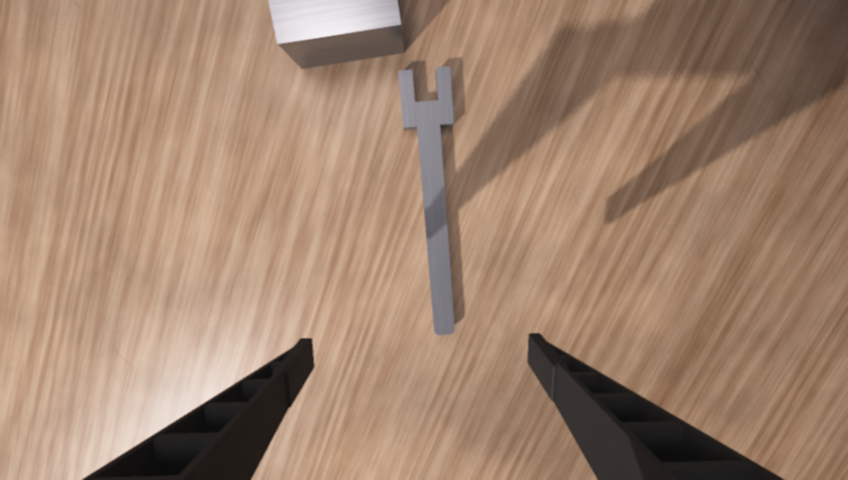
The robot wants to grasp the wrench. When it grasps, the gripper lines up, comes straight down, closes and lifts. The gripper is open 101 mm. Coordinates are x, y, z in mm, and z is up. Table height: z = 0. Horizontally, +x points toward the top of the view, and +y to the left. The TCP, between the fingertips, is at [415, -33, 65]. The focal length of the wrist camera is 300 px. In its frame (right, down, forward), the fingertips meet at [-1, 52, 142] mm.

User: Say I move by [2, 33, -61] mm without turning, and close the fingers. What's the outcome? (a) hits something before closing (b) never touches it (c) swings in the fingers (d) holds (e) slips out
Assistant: a
